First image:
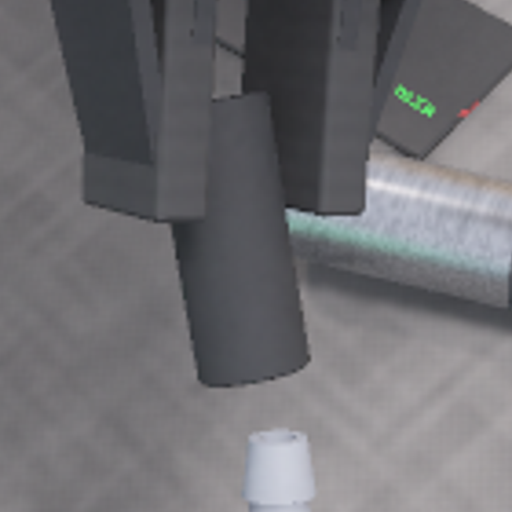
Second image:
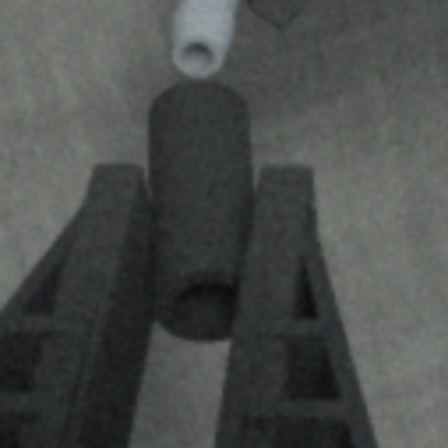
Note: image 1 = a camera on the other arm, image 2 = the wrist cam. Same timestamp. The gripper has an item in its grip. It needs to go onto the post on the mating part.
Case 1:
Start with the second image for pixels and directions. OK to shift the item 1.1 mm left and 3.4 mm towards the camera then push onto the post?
Not yet. Tilt the item's back end 8.5° left and 3.7° towards the camera, pivoting on its leading end. Then make that move, and slide it straight on.

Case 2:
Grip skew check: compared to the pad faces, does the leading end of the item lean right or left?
left
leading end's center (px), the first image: (255, 372)
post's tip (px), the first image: (277, 437)
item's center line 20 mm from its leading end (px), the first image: (219, 165)
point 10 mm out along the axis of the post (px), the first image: (276, 333)
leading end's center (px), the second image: (198, 115)
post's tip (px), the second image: (197, 56)
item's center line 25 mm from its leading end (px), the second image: (208, 298)
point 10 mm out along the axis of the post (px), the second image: (187, 115)
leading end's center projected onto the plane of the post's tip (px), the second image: (203, 82)
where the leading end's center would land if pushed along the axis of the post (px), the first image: (256, 430)
